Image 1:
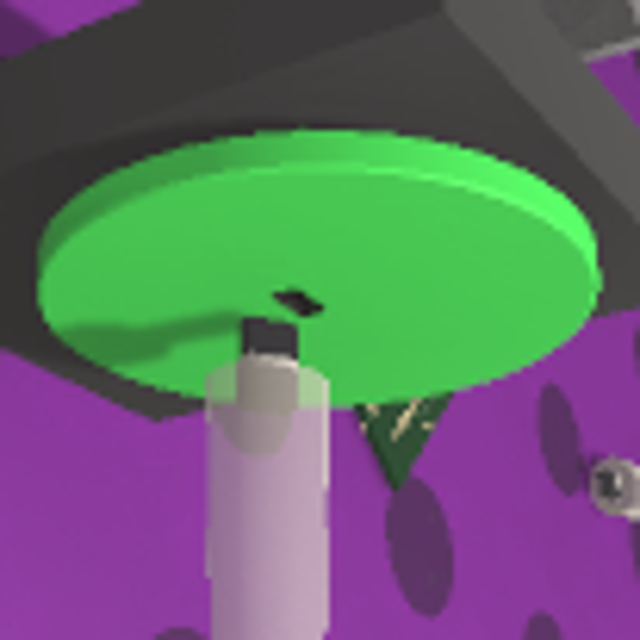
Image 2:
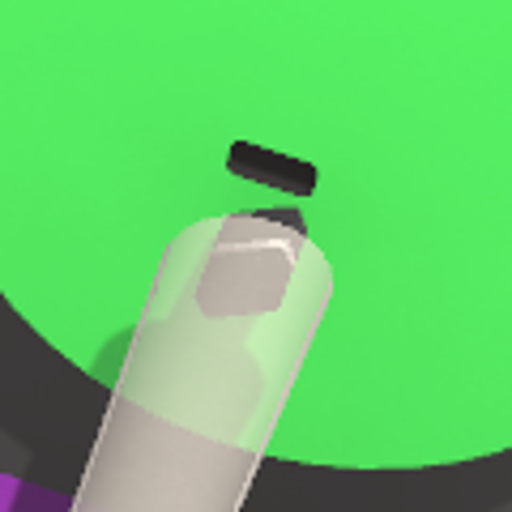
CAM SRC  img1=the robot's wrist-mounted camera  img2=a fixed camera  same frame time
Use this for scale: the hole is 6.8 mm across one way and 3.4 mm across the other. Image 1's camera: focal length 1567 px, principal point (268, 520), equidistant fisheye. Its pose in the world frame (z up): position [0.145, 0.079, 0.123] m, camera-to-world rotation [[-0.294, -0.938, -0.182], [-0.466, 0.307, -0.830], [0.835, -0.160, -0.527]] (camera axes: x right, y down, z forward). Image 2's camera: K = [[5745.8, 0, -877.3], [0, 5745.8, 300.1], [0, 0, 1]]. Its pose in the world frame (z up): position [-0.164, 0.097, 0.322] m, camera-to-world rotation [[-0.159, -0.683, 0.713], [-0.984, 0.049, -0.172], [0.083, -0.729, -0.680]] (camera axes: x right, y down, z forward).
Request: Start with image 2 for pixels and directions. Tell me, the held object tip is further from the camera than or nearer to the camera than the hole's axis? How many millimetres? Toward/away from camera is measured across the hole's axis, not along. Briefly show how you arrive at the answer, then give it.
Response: Image 2: tip at (267, 223), hole at (272, 168)
Image 1: tip at (268, 323), hole at (298, 303)
Let g be the gap along the axis, d the offset away from image 2's camera, and s the offset to the right in image 2
s ≈ 1.2 mm
In image 2 it looks 3.9 mm out along the axis: 0.64 g + 0.77 d = 3.9
In image 1 it looks 2.1 mm out along the axis: 0.91 g + 0.19 d + 0.37 s = 2.1
Solving: g = 0.9 mm, d = 4.3 mm
=> Further, 4.3 mm
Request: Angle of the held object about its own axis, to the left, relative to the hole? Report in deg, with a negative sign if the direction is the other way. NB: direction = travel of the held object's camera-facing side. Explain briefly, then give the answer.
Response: Across its tip, its midline runs from (229, 227) to (305, 218)
Matched to the hole, that would run from (227, 210) to (306, 235)
So it's rolled about 31° to the left
=> 31
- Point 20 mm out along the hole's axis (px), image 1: (300, 487)
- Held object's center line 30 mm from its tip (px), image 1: (268, 604)
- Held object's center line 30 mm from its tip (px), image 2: (166, 478)
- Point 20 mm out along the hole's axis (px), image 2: (202, 331)
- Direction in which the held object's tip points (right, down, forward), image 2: [0.38, -0.62, 0.69]
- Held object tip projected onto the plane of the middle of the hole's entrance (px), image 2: (270, 215)
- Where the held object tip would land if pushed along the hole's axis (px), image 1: (268, 315)
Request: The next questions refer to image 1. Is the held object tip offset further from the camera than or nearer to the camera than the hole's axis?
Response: Further
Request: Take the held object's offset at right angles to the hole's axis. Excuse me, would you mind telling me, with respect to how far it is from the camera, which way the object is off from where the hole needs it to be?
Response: Too far from the camera
